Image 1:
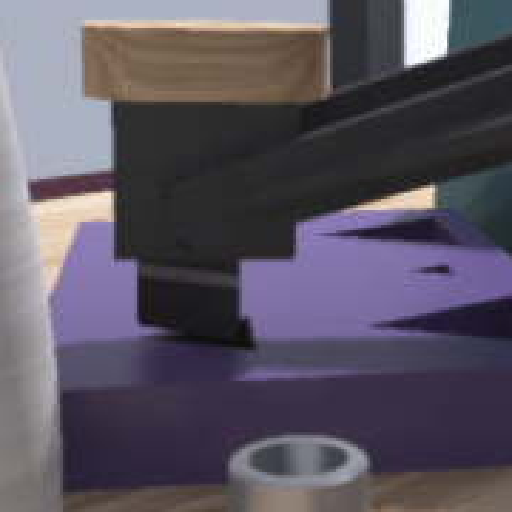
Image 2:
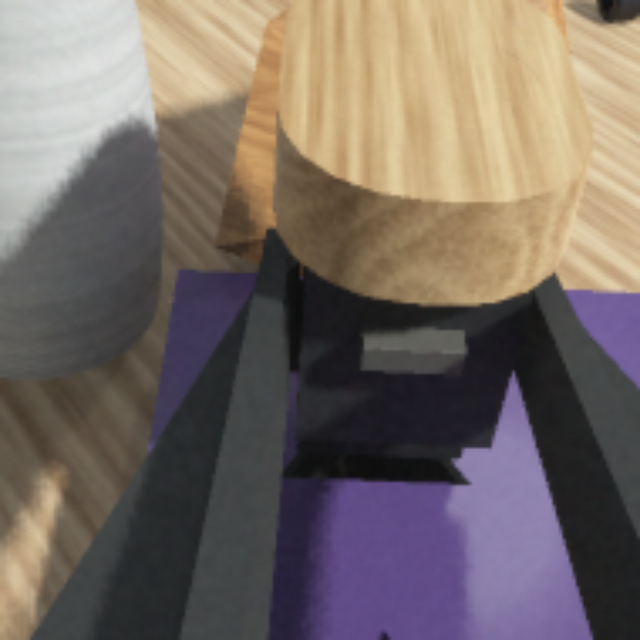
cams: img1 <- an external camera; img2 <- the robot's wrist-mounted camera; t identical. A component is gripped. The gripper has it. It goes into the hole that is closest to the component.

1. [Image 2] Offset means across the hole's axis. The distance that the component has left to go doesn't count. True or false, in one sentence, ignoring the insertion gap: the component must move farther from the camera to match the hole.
False, it must not move farther from the camera.
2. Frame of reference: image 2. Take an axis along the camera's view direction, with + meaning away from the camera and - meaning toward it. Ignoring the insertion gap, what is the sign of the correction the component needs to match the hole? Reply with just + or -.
-
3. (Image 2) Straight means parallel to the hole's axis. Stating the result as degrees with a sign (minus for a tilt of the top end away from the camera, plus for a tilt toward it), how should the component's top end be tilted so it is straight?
-2°
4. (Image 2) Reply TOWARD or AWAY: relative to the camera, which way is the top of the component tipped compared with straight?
TOWARD
